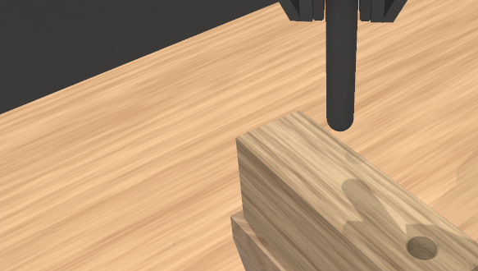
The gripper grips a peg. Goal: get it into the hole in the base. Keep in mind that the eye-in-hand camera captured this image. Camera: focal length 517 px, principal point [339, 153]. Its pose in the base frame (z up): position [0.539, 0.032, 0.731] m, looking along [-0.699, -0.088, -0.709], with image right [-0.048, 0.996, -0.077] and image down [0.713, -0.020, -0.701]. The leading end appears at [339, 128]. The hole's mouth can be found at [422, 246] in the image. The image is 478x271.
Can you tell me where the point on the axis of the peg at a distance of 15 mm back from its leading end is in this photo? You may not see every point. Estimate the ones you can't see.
[341, 61]
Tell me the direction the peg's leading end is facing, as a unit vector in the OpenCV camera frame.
[-0.01, 0.72, 0.69]
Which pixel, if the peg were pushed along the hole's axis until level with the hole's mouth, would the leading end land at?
[337, 169]
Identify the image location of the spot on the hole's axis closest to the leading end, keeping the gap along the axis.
[432, 203]
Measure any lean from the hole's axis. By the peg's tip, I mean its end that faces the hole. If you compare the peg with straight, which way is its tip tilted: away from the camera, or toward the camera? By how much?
Away from the camera, 4.9 degrees
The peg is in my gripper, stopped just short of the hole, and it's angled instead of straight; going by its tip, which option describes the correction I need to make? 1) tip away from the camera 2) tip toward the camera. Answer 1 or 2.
2
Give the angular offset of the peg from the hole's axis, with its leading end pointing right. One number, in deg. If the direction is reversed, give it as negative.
+1.3
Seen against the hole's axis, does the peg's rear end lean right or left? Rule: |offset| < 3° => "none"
none
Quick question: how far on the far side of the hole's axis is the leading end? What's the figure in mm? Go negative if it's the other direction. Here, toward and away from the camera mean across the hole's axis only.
+17.4
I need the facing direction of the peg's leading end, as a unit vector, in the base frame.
[0.03, -0.09, -1.00]
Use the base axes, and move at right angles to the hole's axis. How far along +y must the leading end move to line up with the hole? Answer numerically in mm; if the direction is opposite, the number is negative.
+16.0
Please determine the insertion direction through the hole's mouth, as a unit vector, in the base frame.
[0.11, -0.12, -0.99]
